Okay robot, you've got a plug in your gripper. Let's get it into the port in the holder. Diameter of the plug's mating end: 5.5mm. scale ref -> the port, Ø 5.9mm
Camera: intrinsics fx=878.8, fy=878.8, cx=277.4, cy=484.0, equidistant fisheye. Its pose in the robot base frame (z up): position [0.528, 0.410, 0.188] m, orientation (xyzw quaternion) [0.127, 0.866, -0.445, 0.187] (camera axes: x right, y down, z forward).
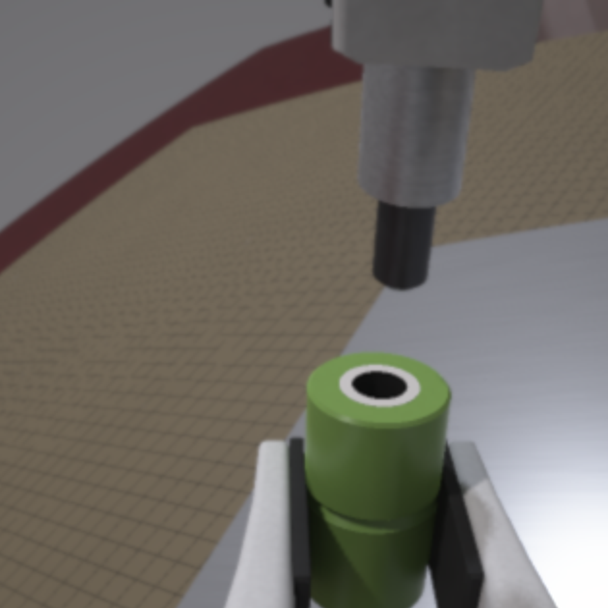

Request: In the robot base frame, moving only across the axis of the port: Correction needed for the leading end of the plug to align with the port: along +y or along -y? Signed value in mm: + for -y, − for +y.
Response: 0
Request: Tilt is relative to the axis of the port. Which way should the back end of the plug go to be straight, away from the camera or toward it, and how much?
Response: Away from the camera, 11 degrees.
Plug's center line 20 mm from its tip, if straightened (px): x=411, y=79
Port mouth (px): x=379, y=385
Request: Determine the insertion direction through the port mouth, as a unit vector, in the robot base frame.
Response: [0.44, -0.04, -0.90]
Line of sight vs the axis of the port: 59°
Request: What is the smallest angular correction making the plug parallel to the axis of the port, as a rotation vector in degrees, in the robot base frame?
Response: [10, -1, 5]
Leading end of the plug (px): x=399, y=279
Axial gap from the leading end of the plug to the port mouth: 12 mm
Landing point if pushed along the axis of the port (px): x=391, y=385
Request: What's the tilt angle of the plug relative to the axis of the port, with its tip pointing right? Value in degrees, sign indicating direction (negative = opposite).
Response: -2
